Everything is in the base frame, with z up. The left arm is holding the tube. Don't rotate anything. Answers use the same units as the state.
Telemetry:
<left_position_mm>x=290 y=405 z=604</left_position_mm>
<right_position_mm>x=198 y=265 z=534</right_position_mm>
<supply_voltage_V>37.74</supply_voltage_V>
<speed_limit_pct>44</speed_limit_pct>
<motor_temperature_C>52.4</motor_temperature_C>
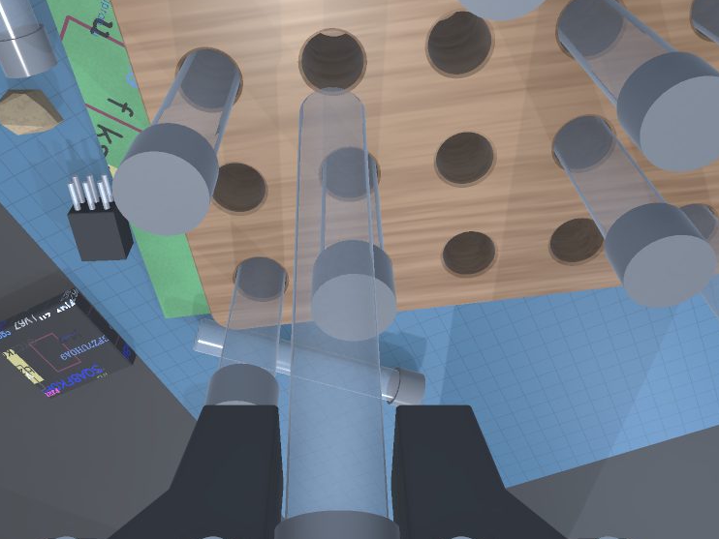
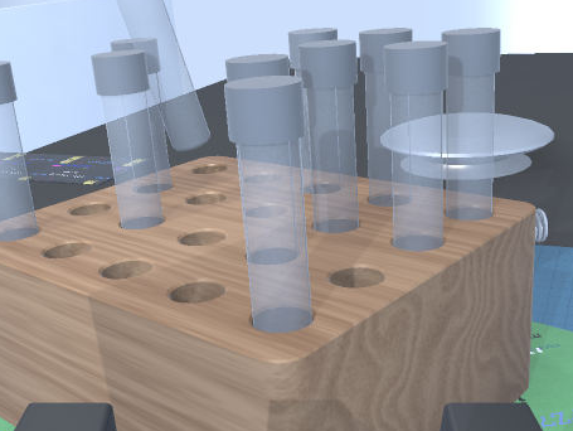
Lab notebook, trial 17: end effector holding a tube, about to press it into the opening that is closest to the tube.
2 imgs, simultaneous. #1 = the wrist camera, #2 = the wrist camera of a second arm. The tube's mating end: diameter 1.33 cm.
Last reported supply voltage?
37.74 V
